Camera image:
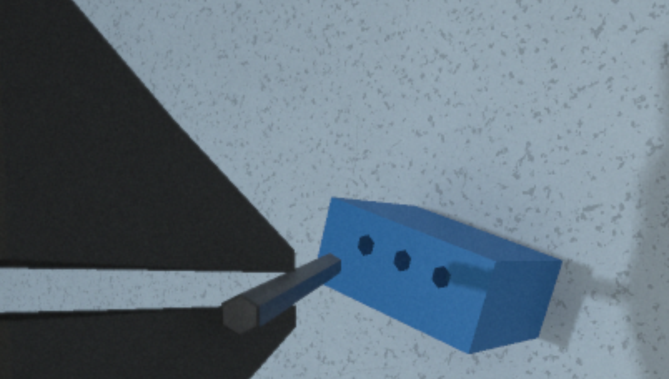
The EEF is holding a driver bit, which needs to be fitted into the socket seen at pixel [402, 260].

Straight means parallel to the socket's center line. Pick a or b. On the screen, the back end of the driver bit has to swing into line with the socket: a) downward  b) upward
b
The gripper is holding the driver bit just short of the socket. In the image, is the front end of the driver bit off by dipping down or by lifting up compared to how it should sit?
up
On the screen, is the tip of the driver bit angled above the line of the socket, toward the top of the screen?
Yes
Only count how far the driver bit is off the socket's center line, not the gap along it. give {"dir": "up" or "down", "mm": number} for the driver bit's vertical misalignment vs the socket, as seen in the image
{"dir": "down", "mm": 0.8}
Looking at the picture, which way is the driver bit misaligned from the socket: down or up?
Down
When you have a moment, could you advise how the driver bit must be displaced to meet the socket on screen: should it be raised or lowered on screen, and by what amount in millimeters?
Raised, 0.8 mm
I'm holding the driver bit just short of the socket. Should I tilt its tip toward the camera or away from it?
Toward the camera.
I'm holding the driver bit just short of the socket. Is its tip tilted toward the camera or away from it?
Away from the camera.
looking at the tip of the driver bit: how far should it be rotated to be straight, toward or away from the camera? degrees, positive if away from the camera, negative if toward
-33°
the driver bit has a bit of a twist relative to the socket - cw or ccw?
ccw
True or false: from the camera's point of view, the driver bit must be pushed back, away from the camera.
True
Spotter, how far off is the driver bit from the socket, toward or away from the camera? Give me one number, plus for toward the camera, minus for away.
+6.2 mm
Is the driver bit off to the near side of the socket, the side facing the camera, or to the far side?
near
